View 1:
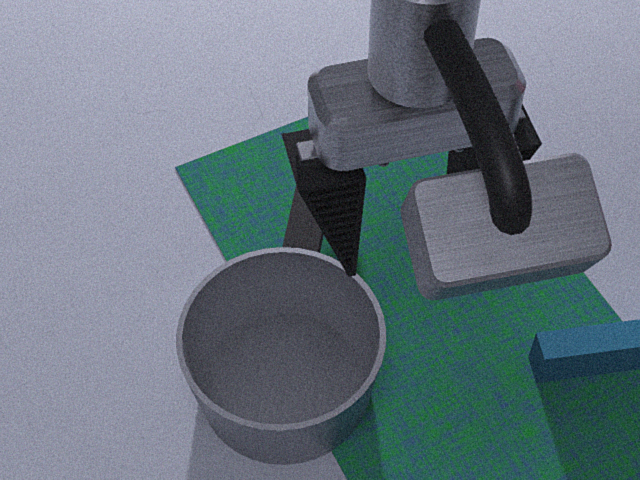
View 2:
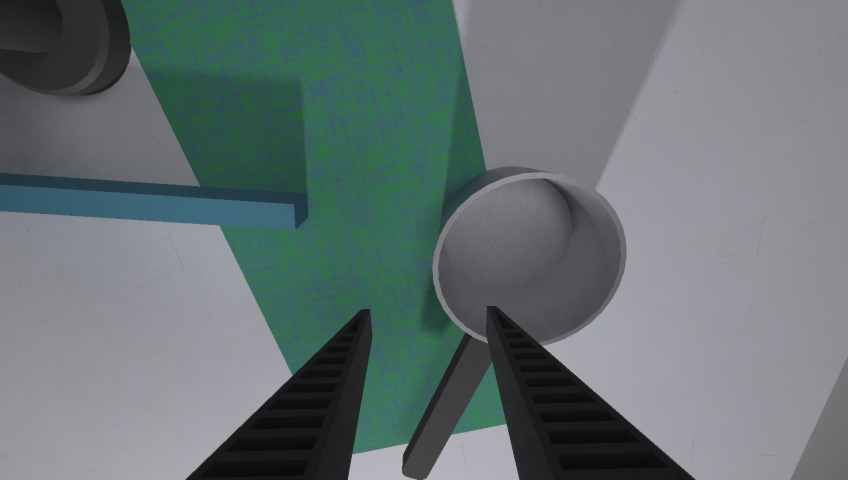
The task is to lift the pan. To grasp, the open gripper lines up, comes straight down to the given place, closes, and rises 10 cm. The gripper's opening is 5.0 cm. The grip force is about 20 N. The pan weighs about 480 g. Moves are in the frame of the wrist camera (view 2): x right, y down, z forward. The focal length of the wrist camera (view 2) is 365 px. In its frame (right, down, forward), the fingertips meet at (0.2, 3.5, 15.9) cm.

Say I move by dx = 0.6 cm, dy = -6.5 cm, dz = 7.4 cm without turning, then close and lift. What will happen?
A finger hits the pan on the way in.

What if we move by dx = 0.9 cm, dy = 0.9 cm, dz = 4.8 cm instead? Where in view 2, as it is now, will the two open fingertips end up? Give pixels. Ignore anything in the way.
(399, 319) and (487, 317)

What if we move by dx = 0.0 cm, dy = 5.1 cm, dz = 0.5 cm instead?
(373, 433) and (484, 431)

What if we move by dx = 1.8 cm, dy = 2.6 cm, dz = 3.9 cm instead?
(415, 354) and (507, 352)
